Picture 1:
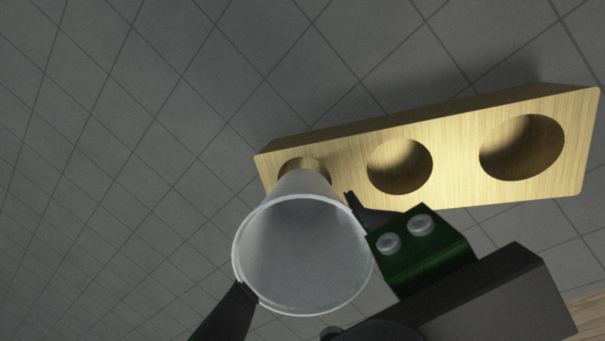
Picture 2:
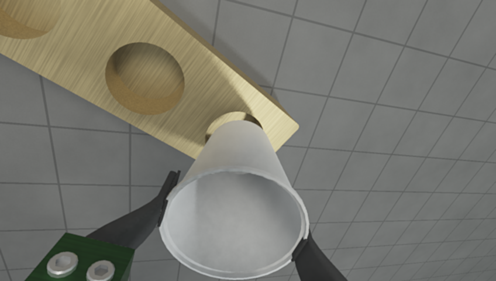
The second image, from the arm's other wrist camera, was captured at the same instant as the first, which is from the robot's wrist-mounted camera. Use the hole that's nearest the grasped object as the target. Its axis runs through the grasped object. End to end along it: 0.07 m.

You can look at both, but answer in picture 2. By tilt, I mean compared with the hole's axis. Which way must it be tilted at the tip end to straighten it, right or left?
left

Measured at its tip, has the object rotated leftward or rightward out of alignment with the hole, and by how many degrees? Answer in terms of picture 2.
Rightward, 11°

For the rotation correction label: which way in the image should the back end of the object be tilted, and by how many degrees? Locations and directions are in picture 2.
Right, 11°

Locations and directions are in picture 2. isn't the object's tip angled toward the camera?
no

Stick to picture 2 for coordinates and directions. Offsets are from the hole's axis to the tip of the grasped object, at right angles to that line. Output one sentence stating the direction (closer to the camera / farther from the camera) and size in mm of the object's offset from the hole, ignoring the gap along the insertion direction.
The object is 3 mm closer to the camera.
